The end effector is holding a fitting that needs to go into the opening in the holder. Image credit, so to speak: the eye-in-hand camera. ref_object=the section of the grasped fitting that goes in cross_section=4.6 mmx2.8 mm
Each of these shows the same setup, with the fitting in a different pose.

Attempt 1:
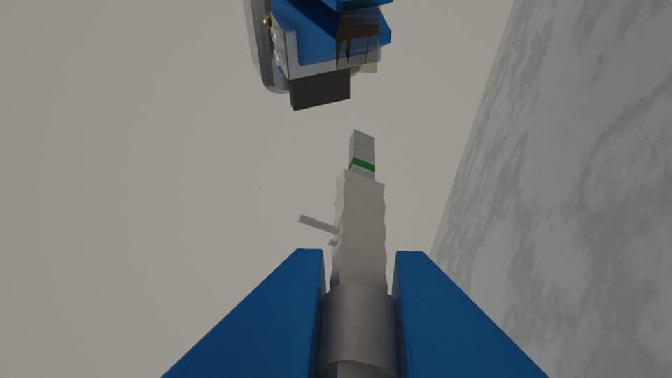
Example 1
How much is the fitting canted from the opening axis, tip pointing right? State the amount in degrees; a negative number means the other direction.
-3
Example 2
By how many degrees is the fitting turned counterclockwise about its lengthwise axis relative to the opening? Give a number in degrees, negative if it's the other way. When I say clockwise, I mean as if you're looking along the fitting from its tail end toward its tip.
-29
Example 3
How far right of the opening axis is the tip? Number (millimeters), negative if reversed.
+2.8
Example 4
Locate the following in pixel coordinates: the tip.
(361, 137)

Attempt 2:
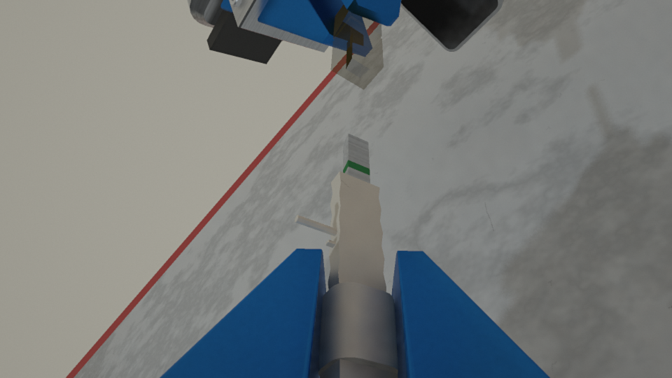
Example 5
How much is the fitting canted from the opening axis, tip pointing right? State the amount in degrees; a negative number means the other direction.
-1
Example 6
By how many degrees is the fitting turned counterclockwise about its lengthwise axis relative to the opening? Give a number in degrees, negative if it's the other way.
+6
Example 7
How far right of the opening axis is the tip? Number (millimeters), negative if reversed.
-0.3
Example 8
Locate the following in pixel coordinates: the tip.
(354, 142)

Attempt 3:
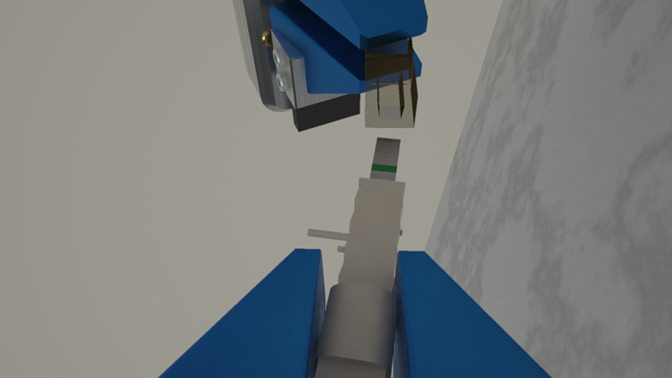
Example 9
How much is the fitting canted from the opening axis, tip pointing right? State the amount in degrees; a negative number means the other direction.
+7
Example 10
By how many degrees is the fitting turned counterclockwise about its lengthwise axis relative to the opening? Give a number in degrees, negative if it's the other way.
0
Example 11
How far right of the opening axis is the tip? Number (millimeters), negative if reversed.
-0.6
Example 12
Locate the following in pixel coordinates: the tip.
(388, 143)

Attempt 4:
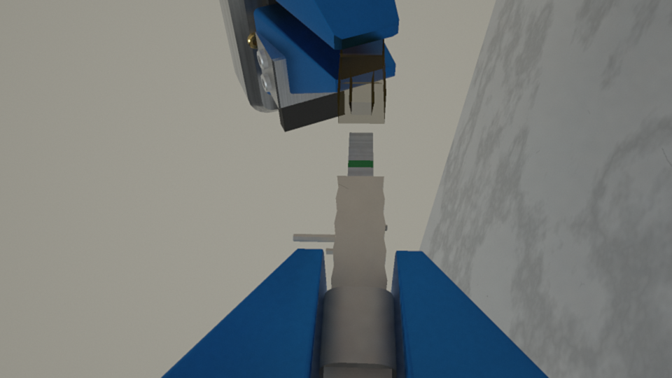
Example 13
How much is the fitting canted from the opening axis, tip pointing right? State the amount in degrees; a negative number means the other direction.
0
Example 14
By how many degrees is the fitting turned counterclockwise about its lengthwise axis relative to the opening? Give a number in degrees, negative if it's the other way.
0
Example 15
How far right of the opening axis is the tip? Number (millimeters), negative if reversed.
0.0
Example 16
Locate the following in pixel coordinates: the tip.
(361, 137)

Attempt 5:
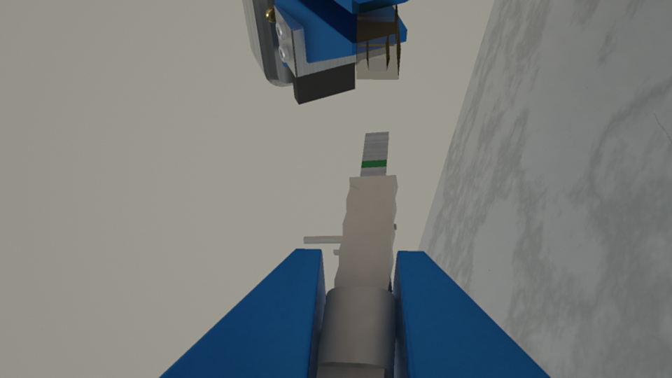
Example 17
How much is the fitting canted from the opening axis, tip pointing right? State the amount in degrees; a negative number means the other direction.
+5
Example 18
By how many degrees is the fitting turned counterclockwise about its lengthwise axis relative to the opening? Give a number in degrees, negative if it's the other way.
+10
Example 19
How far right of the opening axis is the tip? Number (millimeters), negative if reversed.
-0.3
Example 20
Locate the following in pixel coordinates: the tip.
(378, 137)

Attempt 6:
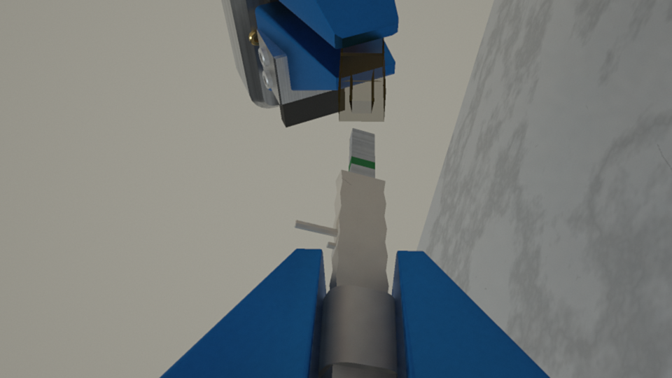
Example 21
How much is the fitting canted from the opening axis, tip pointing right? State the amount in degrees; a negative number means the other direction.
0
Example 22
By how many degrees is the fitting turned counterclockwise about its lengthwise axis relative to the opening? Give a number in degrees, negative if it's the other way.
-20
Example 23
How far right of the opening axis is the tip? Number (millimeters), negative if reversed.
0.0
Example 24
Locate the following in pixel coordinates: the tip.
(361, 135)

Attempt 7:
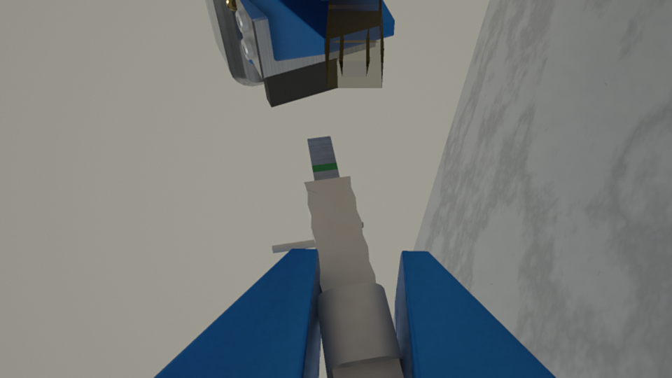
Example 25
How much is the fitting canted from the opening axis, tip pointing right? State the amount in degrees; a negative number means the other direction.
-11
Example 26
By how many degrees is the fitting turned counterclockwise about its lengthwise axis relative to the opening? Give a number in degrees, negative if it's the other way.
0
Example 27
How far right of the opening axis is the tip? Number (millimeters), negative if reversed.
-5.7
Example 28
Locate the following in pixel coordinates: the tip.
(319, 142)

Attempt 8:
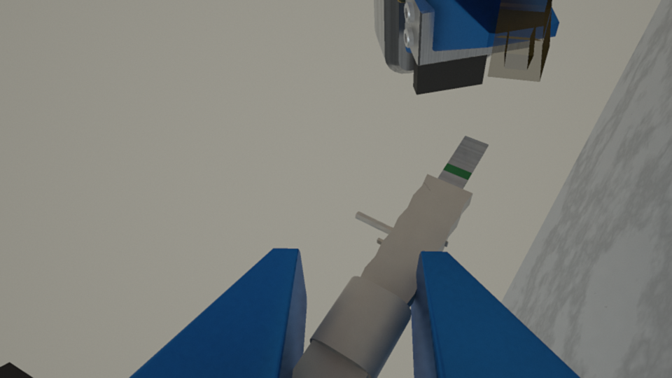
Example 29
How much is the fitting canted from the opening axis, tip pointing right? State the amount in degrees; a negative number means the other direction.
+16
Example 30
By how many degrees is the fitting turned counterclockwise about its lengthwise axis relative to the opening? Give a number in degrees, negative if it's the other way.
-3
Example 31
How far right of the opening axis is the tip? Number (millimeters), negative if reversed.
-5.1
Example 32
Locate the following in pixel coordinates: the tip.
(475, 145)
